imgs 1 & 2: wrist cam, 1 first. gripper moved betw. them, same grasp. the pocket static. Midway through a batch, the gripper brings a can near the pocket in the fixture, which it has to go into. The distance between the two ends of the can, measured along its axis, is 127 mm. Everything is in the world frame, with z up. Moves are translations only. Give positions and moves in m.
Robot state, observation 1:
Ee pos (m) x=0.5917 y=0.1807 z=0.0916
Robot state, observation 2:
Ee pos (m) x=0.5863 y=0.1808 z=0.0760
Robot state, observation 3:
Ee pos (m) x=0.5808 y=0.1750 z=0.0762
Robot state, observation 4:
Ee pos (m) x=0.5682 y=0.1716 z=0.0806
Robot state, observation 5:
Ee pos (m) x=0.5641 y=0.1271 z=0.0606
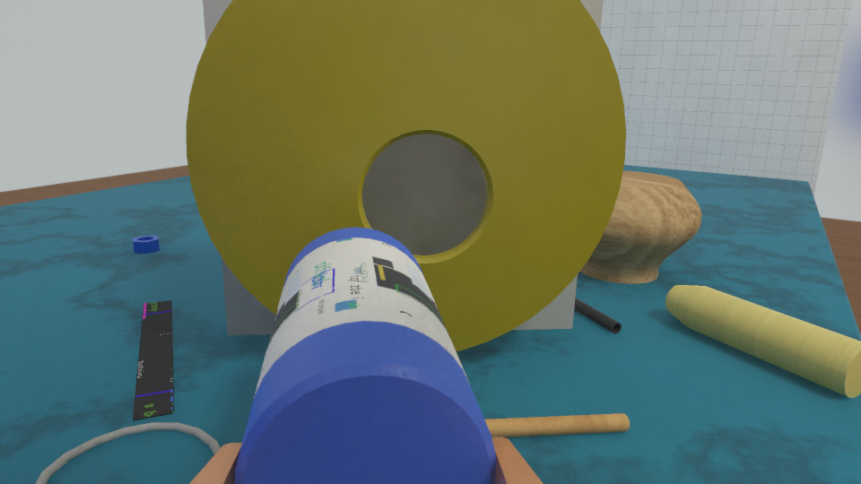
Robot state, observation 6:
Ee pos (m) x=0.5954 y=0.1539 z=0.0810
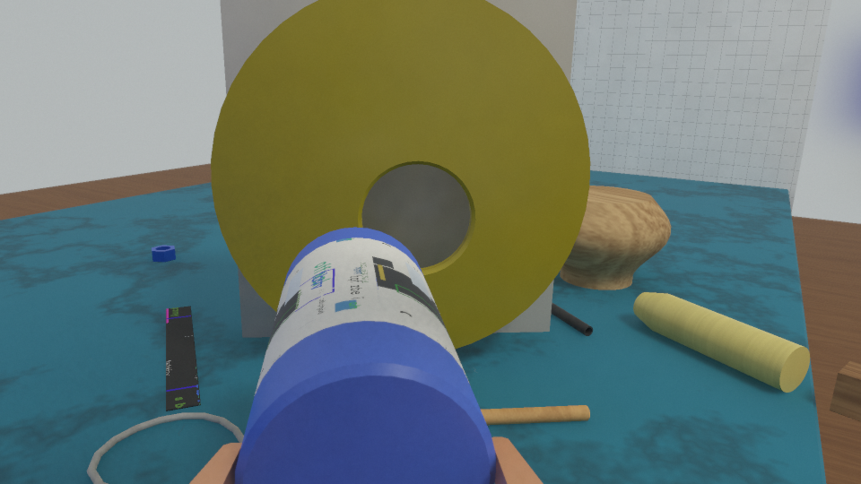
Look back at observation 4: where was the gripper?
x=0.5682 y=0.1716 z=0.0806
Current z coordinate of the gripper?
0.0810
